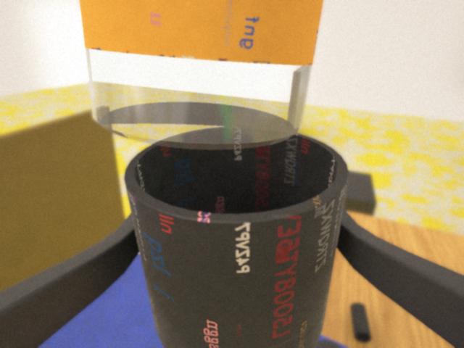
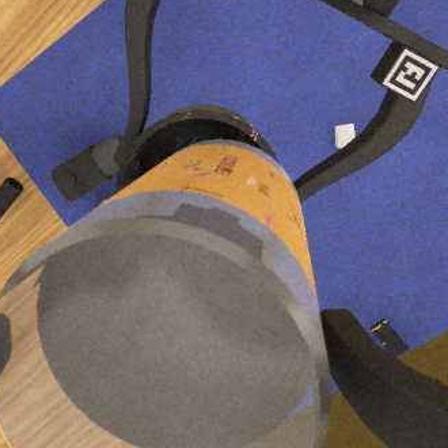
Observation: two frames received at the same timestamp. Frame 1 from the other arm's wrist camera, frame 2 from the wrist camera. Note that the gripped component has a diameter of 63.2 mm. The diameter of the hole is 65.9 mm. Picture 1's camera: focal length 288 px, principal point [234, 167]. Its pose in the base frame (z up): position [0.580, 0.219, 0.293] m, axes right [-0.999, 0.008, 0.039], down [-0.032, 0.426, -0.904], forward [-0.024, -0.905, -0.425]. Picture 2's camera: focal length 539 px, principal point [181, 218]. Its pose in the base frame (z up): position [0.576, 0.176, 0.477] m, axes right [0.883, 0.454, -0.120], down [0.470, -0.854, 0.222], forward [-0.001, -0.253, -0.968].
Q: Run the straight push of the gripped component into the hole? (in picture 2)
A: No. Swing the gripped component's rear end 6 deg right, pivoting on its leading end. Move the gripped component 9.0 mm left and 5.5 mm toward the top of the picture. Then slide it straight in.
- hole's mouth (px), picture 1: [235, 157]
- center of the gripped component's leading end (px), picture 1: [201, 119]
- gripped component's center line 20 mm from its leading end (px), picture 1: [204, 52]
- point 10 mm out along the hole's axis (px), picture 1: [235, 129]
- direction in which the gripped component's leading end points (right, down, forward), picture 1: [-0.07, 0.92, 0.38]
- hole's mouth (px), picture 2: [199, 197]
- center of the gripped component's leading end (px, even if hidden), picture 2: [220, 218]
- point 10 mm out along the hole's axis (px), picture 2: [198, 202]
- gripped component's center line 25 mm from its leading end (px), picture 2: [213, 235]
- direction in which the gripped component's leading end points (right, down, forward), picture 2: [0.17, -0.24, 0.95]
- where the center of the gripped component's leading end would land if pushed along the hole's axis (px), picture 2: [220, 210]
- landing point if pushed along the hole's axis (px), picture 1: [204, 157]
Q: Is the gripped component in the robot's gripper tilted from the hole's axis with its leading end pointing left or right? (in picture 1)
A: left
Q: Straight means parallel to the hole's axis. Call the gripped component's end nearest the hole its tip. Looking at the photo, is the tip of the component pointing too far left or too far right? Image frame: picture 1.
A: It's pointing too far left.
